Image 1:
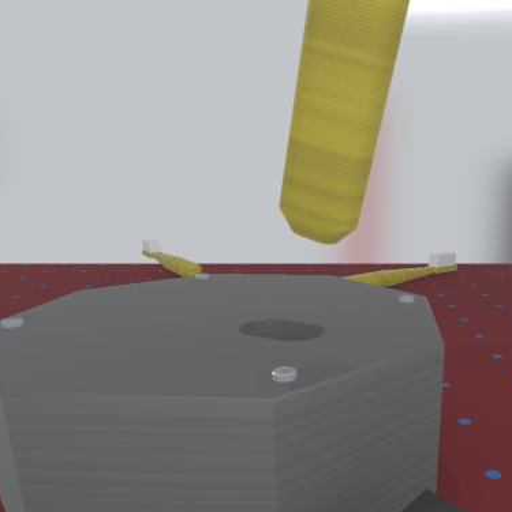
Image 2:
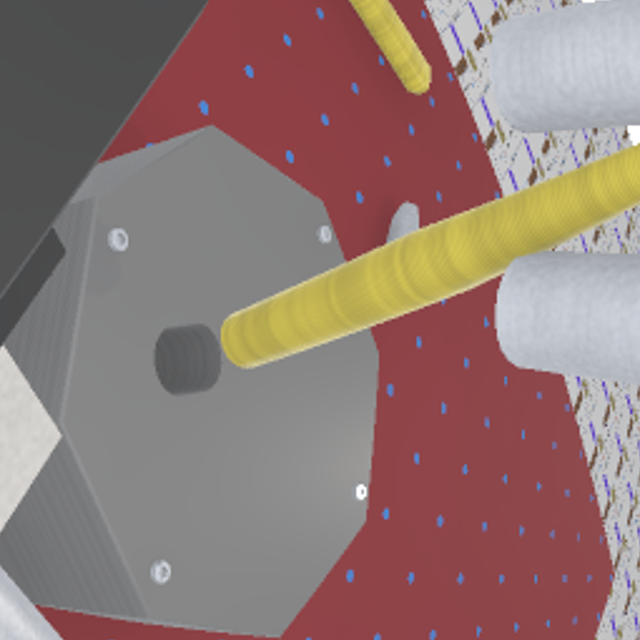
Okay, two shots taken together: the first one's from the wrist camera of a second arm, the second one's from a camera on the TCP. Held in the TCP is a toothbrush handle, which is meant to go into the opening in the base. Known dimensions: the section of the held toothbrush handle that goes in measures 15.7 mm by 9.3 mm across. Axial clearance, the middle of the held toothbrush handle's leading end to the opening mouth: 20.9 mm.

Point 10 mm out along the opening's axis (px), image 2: (231, 353)
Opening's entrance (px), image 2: (189, 359)
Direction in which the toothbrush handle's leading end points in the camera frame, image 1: [-0.22, 0.84, 0.50]
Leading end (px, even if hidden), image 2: (246, 340)
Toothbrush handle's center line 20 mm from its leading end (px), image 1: (334, 128)

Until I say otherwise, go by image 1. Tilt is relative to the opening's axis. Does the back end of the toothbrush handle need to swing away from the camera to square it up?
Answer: Yes
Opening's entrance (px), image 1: (282, 329)

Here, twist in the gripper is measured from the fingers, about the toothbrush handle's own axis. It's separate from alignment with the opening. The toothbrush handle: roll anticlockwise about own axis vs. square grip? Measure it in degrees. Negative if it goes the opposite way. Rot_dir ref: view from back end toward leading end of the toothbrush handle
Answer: +8

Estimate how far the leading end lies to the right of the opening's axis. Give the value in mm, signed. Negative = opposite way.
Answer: +7.1

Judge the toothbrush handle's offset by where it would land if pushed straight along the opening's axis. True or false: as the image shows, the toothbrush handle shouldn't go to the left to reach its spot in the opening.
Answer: False

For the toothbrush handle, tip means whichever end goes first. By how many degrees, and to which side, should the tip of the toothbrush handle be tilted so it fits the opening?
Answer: 10° to the right

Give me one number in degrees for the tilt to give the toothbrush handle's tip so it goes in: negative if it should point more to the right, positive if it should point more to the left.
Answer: -10°
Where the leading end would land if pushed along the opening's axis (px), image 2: (153, 353)
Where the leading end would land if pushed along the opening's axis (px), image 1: (316, 338)
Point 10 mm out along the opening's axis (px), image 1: (280, 283)
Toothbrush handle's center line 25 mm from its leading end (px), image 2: (341, 302)

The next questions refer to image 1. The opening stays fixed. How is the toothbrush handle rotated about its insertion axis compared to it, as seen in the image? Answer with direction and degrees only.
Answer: counterclockwise 5 degrees

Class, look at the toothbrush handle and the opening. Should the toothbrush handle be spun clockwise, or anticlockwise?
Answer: clockwise

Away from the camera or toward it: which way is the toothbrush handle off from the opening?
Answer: toward

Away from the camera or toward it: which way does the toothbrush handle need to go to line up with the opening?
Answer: away
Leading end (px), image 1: (314, 235)
